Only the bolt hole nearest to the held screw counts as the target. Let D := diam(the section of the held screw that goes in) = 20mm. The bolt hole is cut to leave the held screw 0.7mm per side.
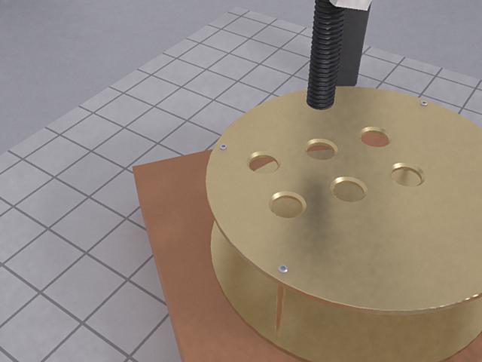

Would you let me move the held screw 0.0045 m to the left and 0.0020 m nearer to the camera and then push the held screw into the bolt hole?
No. That move goes the wrong way. Shift the held screw 0.0045 m to the right and 0.0020 m nearer to the camera. Then slide it straight in.
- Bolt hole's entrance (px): [320, 149]
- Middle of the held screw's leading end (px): [319, 102]
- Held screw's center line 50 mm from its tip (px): [327, 37]
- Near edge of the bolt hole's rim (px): [319, 158]
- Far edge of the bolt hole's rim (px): [321, 140]
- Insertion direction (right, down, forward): [0.01, 0.73, 0.68]
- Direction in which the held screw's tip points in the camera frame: [0.01, 0.73, 0.68]
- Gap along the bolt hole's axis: 0.0403 m
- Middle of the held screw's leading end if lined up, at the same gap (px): [326, 104]
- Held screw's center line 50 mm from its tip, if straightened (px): [327, 37]
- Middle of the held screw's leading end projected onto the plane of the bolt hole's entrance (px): [315, 146]
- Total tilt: 0°
